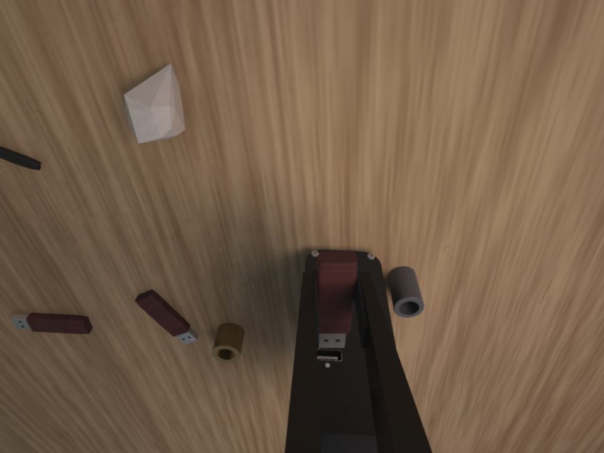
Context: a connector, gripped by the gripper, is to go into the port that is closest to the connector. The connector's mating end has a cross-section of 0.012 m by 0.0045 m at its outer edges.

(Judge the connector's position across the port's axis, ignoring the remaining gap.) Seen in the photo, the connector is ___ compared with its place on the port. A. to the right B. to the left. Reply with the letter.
A
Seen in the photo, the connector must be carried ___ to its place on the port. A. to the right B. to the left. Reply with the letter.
B
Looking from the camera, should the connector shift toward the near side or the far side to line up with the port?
Near side
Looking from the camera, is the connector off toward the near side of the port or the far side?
Far side
